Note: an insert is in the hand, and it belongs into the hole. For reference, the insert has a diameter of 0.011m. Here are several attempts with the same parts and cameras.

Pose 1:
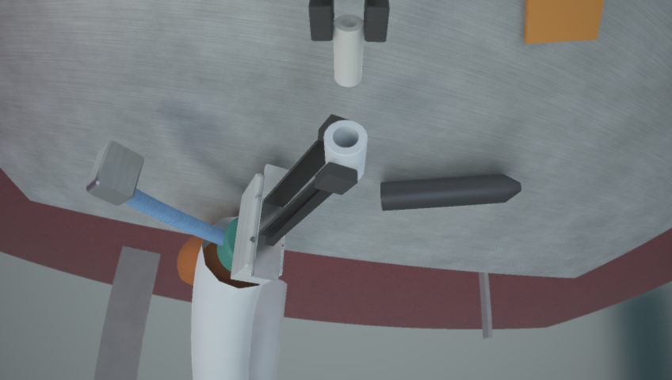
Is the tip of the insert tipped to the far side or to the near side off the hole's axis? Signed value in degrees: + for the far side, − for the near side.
0
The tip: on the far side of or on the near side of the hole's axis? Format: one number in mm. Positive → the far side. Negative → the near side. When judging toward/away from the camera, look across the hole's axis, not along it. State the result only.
9.0

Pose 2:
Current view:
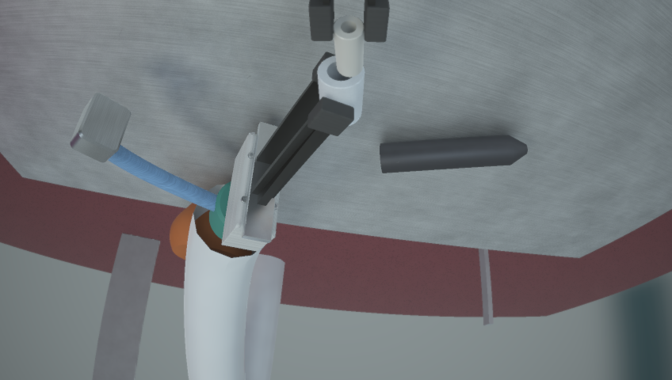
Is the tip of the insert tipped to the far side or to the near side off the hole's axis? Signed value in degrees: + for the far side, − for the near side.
15
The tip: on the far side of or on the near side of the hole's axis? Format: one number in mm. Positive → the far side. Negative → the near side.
-0.3
